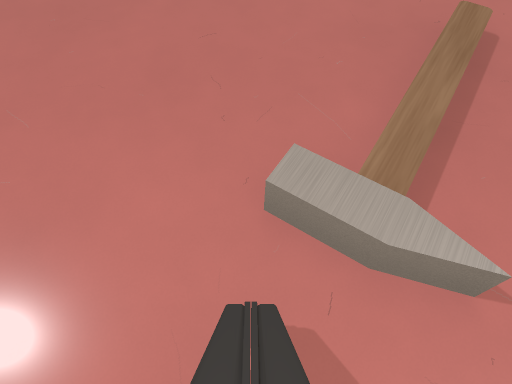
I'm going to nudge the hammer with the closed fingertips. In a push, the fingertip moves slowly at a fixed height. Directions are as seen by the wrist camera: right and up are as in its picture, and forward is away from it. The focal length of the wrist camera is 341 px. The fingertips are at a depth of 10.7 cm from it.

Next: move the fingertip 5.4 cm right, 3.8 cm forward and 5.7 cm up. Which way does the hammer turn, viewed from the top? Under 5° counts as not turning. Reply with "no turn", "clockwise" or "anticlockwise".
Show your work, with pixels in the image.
The push goes from [250, 320] to [378, 151].
In the image, it goes mostly up.
The center of mass is at [365, 198]. Projected to the push's height, it's at [367, 194].
The push's line passes left of the center of mass.
Pushing up, left of the center of mass, turns it clockwise.
Answer: clockwise
